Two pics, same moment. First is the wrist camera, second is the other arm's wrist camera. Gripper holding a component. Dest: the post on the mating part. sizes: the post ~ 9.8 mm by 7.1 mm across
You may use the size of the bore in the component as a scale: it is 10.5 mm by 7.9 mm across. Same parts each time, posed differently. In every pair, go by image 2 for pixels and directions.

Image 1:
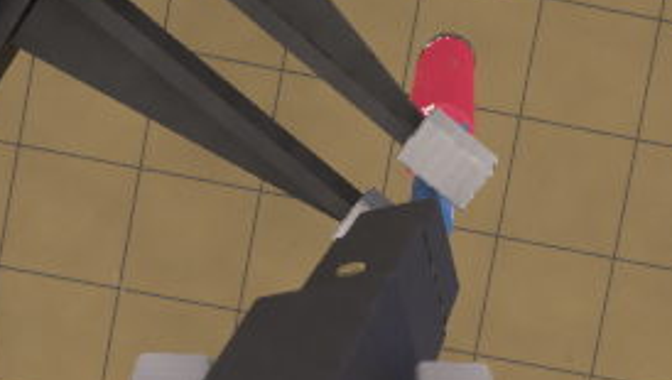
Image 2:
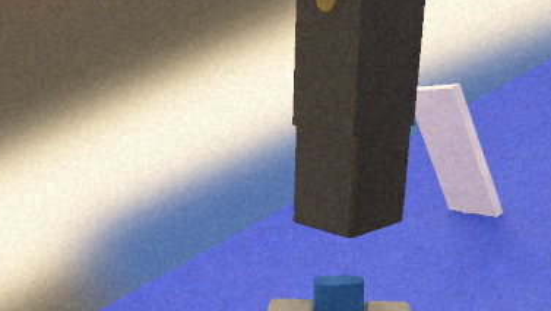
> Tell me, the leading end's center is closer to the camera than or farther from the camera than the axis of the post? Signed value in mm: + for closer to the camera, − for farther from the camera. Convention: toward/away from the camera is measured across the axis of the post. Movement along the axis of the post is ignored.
2.2

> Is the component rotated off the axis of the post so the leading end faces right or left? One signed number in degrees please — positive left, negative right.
3

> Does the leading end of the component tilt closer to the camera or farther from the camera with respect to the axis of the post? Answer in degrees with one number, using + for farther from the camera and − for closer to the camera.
5
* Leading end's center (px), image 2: (348, 221)
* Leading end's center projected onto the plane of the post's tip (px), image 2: (348, 282)

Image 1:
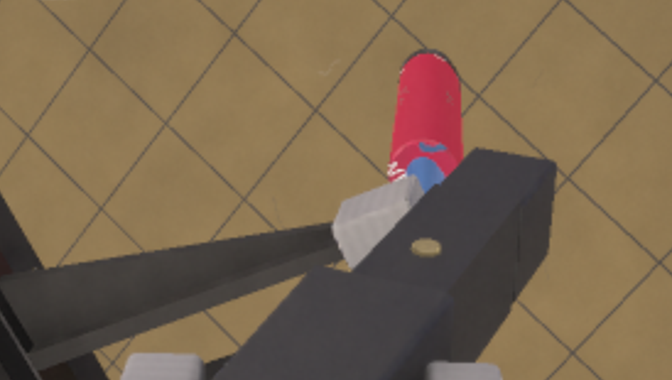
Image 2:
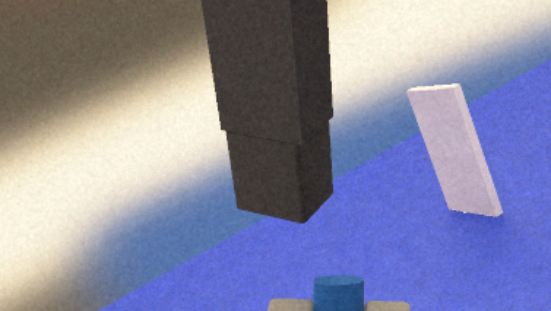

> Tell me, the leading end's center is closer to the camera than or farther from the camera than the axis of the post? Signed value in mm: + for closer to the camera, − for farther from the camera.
-20.5

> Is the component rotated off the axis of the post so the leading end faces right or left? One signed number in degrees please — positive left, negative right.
-3

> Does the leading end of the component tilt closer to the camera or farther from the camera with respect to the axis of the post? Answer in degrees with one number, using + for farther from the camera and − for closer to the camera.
21
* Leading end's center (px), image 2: (285, 200)
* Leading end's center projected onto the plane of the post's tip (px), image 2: (286, 255)

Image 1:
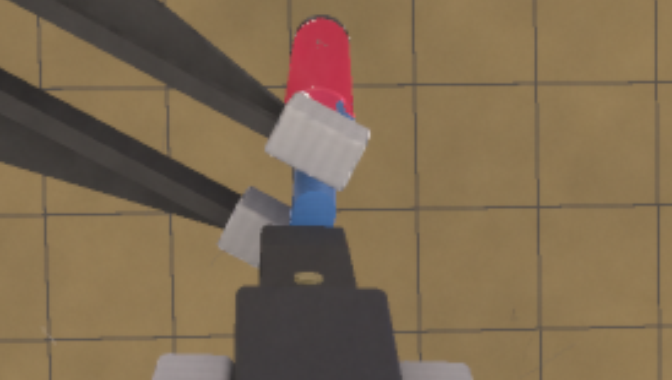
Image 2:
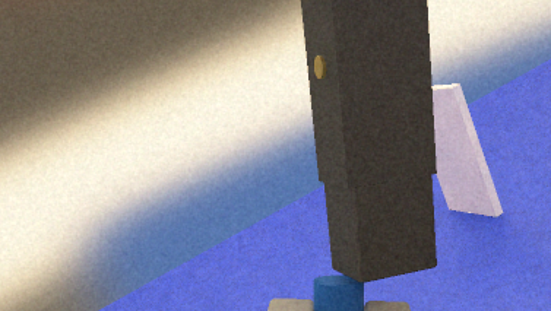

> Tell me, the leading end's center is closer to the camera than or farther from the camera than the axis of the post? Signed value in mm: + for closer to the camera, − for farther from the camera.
-2.5

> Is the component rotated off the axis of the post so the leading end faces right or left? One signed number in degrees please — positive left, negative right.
-5

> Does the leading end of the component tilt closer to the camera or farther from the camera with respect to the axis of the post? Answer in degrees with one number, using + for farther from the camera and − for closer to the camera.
0
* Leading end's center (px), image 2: (383, 268)
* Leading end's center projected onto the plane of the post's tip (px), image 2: (383, 276)

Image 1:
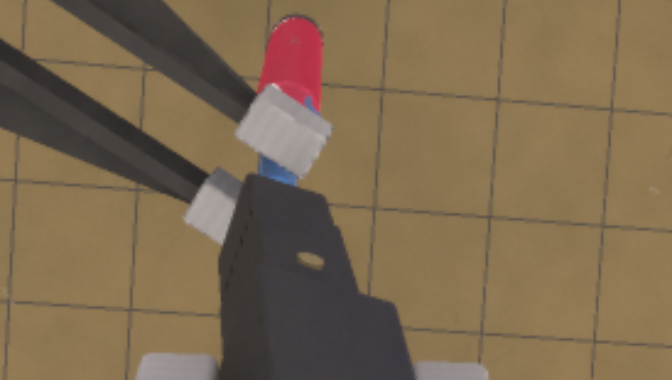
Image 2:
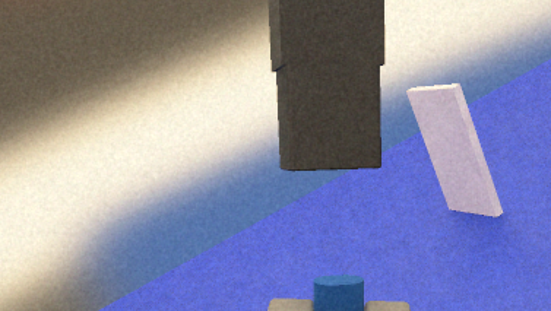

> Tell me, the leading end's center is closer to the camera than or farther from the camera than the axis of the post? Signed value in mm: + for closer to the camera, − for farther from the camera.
0.3

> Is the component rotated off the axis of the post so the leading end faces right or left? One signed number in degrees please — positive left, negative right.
-1

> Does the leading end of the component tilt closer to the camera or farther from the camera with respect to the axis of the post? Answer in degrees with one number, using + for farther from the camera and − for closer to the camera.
-6
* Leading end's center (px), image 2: (329, 168)
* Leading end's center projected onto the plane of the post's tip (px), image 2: (330, 280)

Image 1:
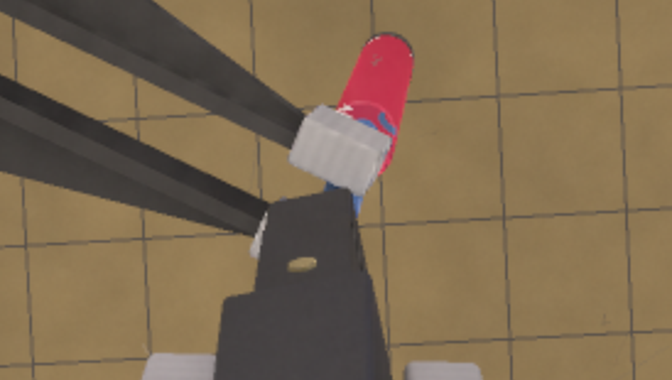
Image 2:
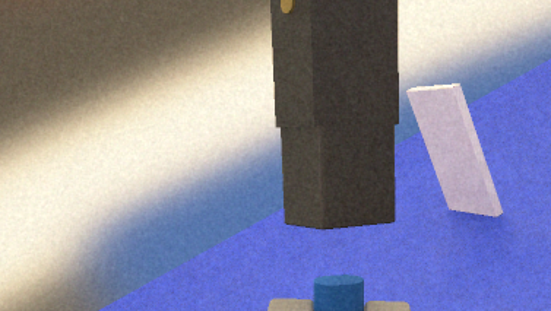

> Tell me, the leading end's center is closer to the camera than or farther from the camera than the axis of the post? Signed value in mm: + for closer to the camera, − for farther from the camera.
1.4

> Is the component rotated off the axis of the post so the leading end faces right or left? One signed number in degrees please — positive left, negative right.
-1

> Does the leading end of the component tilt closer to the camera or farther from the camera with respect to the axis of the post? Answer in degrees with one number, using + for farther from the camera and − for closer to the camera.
-5
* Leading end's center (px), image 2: (339, 223)
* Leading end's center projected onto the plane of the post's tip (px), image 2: (339, 281)
